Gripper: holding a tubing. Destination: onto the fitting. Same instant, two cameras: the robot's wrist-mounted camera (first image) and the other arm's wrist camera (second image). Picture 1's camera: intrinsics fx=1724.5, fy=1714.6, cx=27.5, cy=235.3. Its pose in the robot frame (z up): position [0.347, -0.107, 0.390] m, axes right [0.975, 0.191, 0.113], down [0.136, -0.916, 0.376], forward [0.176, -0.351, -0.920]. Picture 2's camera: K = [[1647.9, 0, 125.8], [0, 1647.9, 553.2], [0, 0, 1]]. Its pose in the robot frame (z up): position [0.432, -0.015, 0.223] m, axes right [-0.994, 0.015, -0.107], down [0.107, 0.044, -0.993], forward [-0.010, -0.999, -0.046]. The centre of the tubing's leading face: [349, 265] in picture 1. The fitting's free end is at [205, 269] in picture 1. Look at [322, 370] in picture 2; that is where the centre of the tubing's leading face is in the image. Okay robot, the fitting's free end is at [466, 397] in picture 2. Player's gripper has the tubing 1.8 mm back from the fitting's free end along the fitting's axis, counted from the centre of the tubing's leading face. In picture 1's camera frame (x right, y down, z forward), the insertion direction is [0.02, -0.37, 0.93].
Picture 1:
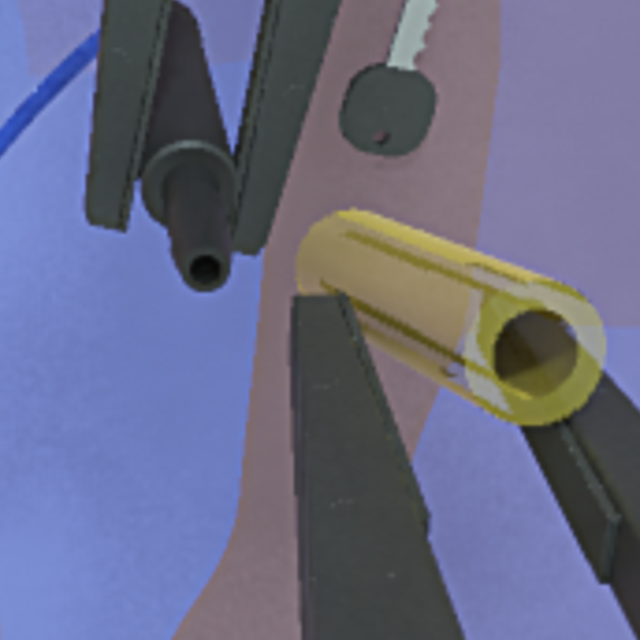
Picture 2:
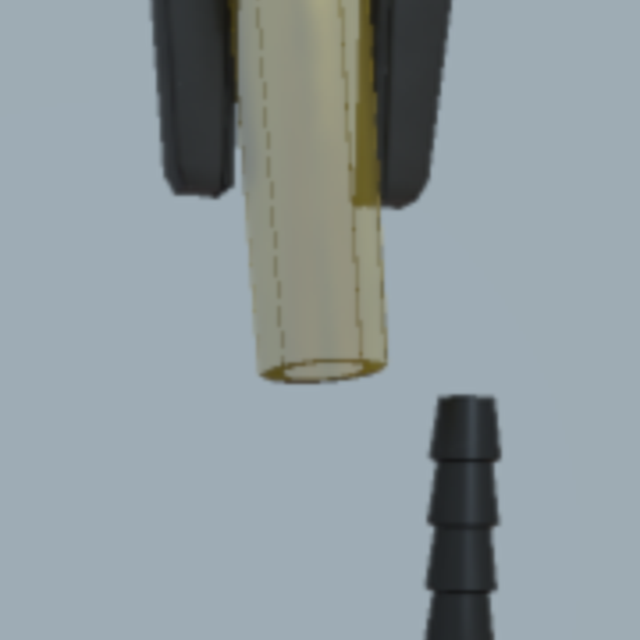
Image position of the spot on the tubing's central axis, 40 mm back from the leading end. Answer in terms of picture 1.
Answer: [515, 344]
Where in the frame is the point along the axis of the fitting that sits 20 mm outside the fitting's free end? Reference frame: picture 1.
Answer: [221, 352]
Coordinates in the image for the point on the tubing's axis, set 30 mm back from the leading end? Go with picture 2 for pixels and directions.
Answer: [300, 27]
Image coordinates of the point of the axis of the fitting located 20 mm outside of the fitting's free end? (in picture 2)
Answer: [473, 183]
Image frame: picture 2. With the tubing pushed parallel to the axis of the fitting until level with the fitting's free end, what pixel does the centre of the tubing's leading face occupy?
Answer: [322, 390]
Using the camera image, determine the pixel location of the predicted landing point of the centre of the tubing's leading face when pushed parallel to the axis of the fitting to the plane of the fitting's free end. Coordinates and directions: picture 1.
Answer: [346, 259]
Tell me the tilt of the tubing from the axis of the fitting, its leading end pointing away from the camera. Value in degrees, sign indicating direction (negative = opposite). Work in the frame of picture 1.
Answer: 10
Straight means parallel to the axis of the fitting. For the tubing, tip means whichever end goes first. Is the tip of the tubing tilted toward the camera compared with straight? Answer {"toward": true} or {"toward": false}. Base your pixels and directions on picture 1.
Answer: {"toward": false}
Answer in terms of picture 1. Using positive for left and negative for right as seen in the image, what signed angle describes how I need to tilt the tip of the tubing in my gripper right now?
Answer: -14°
